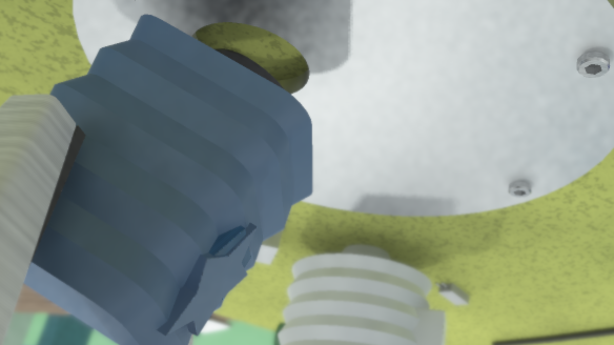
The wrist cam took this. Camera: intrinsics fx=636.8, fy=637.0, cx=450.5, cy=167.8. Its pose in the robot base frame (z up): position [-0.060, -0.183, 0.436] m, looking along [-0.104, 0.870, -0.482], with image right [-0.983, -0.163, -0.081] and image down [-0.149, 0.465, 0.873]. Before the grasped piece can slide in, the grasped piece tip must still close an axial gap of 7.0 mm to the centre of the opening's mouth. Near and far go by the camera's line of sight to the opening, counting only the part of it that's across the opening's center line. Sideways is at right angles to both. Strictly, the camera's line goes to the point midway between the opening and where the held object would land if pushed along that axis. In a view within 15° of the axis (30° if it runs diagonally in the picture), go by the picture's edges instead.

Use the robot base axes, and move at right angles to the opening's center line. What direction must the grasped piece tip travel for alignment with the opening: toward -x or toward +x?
+x
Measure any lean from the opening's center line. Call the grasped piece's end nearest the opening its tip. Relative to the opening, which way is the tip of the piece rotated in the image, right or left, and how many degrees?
Right, 24 degrees
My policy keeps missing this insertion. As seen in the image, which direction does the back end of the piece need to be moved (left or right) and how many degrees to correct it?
Right, 24 degrees
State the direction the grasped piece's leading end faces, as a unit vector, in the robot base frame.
[-0.41, 0.06, -0.91]
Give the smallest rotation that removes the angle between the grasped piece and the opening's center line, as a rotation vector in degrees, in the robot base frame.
[-3, -24, 0]
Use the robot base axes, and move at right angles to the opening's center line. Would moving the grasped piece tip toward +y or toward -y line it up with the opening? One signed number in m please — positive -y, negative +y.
0.0004
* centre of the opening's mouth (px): (250, 62)
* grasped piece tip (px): (252, 93)
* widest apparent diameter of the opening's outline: 125 px
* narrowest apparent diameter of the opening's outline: 67 px
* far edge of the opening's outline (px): (242, 92)
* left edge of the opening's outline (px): (189, 43)
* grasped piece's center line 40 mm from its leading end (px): (95, 252)
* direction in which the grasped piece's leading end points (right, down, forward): [0.47, -0.71, 0.53]
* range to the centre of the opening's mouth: 13.5 cm
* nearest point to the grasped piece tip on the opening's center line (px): (242, 90)
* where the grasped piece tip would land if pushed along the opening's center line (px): (260, 65)
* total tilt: 25 degrees
